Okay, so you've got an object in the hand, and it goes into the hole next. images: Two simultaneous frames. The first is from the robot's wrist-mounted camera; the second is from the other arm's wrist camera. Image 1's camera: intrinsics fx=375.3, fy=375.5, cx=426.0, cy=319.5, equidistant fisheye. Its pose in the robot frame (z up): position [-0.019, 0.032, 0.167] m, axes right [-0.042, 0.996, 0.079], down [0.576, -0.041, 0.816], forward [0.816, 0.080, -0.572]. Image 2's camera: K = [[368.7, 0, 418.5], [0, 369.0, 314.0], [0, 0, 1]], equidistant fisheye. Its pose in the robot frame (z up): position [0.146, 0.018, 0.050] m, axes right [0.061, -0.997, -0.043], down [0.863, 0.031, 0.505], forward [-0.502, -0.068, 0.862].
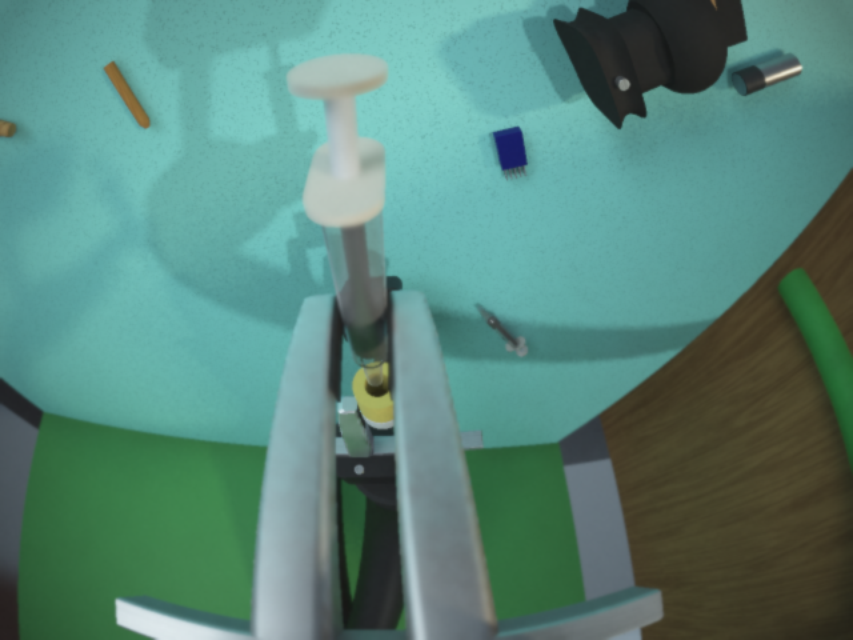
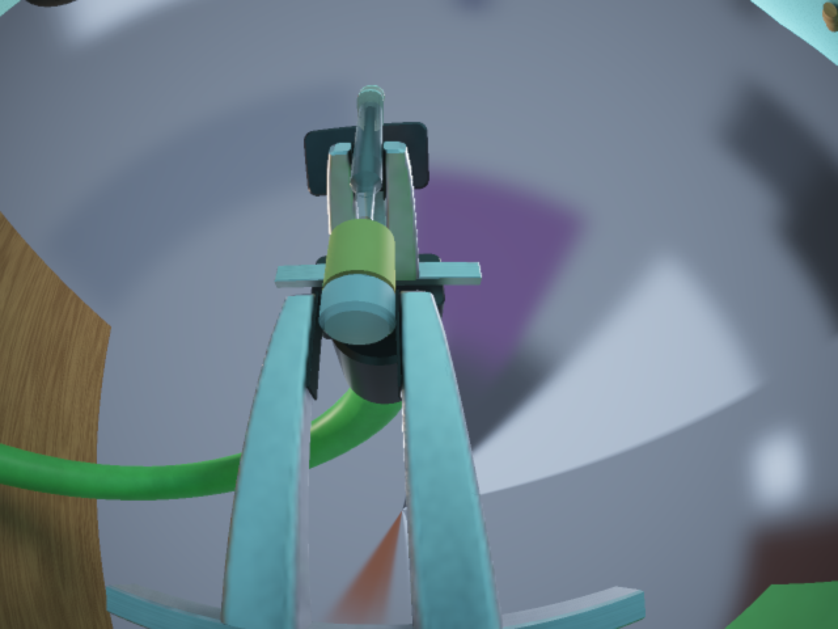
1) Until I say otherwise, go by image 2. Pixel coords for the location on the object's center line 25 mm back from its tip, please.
[366, 169]
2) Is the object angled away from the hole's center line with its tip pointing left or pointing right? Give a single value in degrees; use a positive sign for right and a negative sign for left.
1
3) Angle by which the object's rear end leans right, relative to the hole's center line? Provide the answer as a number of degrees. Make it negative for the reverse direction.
-1
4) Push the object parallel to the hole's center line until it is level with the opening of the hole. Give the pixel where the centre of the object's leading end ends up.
[362, 249]
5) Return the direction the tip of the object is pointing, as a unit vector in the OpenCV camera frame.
[0.07, 0.84, -0.54]
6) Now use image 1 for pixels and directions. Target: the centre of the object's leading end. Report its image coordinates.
[375, 378]
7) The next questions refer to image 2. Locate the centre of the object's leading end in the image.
[364, 222]
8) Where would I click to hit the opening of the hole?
[361, 243]
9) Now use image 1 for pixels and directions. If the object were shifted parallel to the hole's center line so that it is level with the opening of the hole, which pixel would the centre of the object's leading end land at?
[377, 391]
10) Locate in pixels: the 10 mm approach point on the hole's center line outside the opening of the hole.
[374, 371]
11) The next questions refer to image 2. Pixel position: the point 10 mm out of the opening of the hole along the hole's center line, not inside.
[363, 215]
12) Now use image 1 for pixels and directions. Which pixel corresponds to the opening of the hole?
[377, 384]
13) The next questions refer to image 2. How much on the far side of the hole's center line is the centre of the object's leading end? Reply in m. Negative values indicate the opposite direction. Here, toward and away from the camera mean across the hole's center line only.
0.0022
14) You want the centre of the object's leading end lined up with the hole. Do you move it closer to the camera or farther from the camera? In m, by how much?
0.0022 m closer
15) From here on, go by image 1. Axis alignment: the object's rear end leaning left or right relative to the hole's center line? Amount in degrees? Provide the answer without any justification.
1 deg right
